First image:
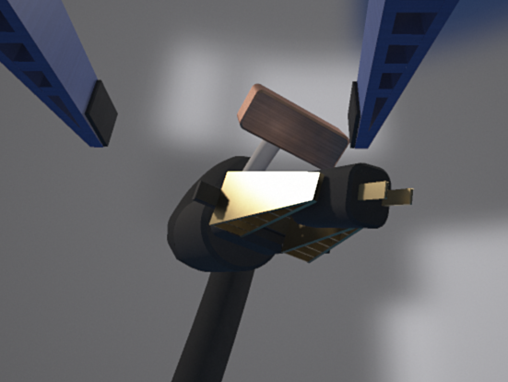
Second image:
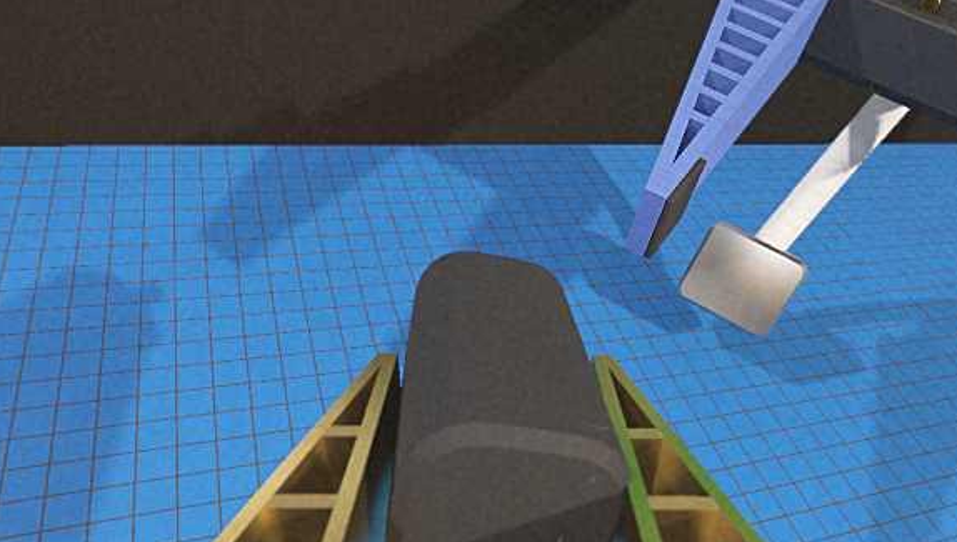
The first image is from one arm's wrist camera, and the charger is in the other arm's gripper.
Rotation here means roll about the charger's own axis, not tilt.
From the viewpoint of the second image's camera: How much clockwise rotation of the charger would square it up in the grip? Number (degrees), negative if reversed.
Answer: -11.9
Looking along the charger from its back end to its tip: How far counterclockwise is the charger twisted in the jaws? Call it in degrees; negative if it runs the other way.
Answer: -11.9
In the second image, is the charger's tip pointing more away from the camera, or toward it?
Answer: Away
